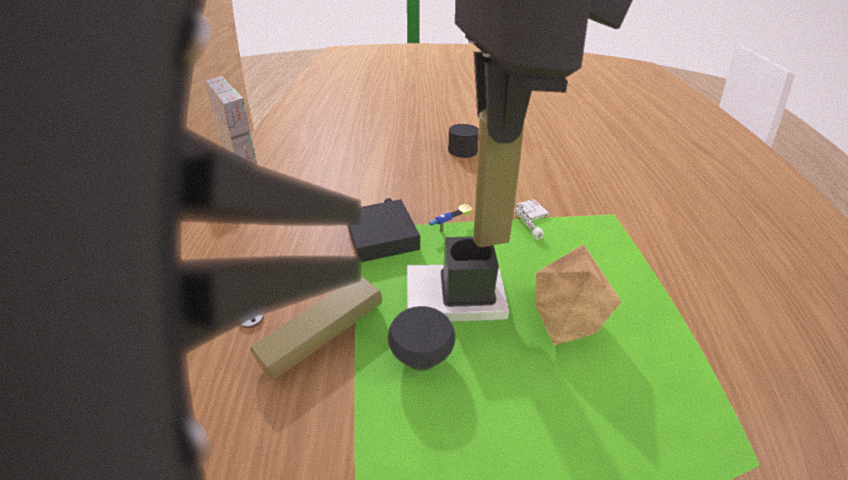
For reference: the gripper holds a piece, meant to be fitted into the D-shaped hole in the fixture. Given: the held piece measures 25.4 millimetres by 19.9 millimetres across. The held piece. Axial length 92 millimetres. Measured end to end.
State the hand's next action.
Swing the piece's rear end 4° to the far side, pivoting on its tip. Turn it 8° clockwise, as seen from its rear end. Shift the piece 12.6 mm left and 14.9 mm to the near side. Then push it straight in.
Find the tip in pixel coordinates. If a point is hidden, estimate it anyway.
(491, 239)
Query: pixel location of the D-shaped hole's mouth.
(471, 252)
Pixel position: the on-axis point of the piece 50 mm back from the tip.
(497, 178)
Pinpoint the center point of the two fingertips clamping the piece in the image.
(497, 133)
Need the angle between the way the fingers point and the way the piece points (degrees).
6°
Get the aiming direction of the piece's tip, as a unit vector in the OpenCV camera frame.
[0.04, 0.74, 0.67]
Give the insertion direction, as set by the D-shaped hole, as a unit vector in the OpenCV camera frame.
[0.00, 0.77, 0.63]
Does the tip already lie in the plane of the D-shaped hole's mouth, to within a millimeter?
Yes
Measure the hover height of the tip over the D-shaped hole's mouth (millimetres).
0.9 mm
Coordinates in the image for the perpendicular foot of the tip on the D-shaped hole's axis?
(471, 251)
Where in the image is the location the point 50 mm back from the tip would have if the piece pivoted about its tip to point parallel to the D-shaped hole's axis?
(499, 175)
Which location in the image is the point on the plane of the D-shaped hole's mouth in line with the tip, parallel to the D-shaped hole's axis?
(491, 240)
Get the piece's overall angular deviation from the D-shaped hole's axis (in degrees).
4°
